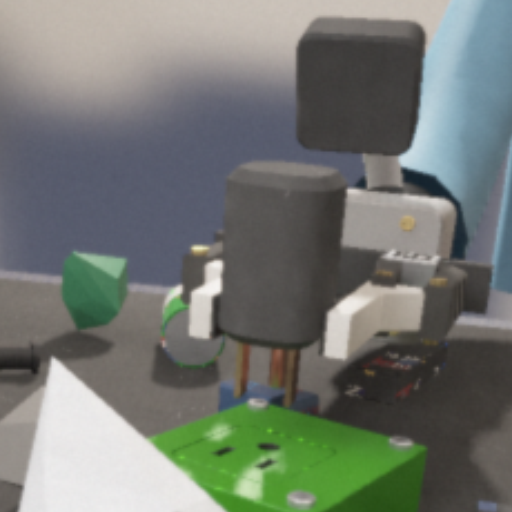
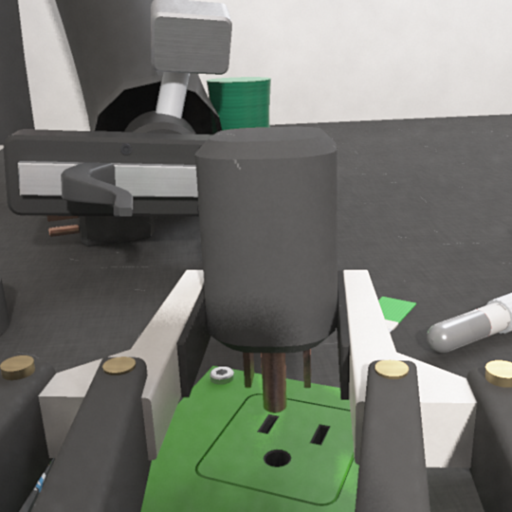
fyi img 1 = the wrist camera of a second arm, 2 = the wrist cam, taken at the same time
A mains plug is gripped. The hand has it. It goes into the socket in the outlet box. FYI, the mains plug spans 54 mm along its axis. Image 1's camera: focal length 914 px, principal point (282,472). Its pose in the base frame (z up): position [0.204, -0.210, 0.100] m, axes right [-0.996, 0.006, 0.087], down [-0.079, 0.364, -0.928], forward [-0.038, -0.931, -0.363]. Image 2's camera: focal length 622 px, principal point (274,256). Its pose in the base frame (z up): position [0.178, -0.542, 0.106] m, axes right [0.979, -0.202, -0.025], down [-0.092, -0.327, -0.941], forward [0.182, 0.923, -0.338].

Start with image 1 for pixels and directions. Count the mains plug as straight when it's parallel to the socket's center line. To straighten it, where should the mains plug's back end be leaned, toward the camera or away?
It should be leaned away from the camera.
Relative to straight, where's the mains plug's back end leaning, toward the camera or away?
It's leaning toward the camera.
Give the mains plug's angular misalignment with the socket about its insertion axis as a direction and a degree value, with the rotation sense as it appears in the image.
anticlockwise 17 deg
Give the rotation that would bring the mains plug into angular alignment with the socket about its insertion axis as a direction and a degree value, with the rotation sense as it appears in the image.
clockwise 17 deg
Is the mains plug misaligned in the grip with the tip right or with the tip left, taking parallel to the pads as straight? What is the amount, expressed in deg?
1° left
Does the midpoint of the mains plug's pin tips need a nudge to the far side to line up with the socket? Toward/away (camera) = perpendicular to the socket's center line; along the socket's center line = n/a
no
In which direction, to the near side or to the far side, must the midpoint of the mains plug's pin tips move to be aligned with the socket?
near side
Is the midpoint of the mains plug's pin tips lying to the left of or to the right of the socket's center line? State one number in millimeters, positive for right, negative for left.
2
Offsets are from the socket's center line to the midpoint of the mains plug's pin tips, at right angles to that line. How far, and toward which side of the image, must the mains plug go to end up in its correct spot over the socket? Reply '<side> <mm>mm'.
left 2mm
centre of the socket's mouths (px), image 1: (256,452)
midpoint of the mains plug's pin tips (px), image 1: (270,393)
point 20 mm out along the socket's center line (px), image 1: (262,376)
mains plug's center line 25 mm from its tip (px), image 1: (279,294)
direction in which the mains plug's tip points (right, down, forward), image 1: [-0.08, 0.91, 0.41]
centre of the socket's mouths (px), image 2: (286,442)
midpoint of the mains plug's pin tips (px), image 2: (277,393)
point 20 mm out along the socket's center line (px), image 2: (284,363)
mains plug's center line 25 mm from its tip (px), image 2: (272,281)
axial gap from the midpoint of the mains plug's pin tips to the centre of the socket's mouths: 15 mm
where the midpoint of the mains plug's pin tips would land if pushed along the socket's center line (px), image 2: (278,452)
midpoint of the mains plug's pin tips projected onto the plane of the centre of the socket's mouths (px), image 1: (266,448)
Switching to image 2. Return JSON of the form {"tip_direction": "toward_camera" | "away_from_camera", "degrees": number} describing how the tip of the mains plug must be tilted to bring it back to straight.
{"tip_direction": "away_from_camera", "degrees": 3}
